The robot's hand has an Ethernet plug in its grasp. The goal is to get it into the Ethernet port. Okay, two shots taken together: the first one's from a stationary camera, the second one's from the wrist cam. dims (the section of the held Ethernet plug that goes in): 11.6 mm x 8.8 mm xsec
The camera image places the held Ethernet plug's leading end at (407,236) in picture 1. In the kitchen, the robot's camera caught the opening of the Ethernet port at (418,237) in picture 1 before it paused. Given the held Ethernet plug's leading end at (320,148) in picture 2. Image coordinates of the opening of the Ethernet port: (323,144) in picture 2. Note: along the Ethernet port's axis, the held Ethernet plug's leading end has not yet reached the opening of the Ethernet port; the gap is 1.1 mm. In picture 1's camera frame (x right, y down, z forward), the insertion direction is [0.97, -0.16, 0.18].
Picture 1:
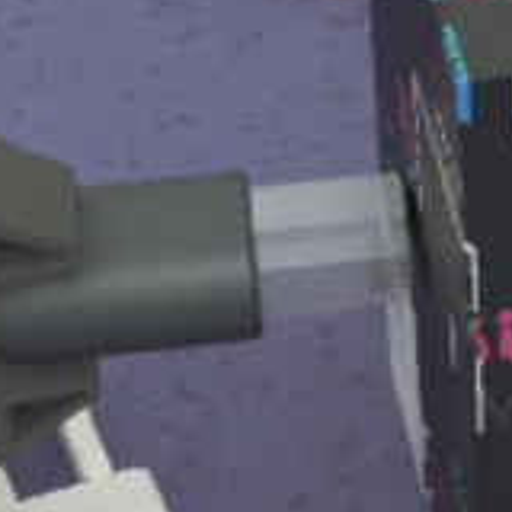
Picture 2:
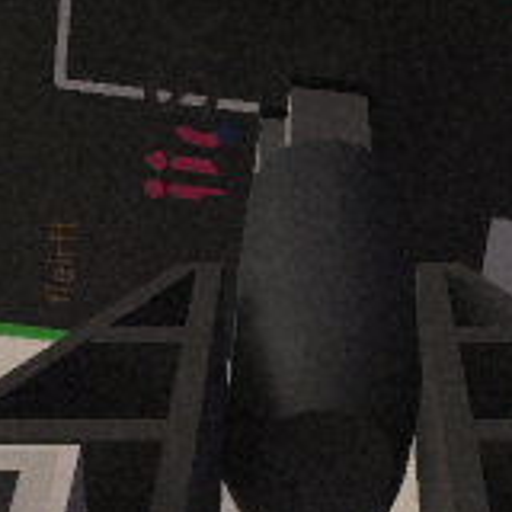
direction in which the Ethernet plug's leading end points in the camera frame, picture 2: [0.00, -0.44, 0.90]
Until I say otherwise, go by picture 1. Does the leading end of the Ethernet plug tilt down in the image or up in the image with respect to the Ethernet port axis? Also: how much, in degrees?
3° down
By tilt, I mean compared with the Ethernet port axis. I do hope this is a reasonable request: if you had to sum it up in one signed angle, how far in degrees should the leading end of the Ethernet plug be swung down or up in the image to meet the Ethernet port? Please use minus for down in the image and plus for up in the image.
+3°
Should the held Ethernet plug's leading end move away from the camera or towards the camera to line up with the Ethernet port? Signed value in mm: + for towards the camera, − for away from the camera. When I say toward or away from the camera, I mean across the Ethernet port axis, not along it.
0
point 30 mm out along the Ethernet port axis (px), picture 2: (324,307)
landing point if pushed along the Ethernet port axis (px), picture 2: (320,143)
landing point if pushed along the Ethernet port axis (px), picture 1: (418,235)
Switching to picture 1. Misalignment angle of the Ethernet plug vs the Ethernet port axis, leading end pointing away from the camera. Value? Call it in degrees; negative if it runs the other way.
-5
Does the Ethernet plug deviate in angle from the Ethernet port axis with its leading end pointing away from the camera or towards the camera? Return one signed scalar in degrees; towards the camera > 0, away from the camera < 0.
5
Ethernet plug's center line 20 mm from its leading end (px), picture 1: (203,259)
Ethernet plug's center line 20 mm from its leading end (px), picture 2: (320,272)
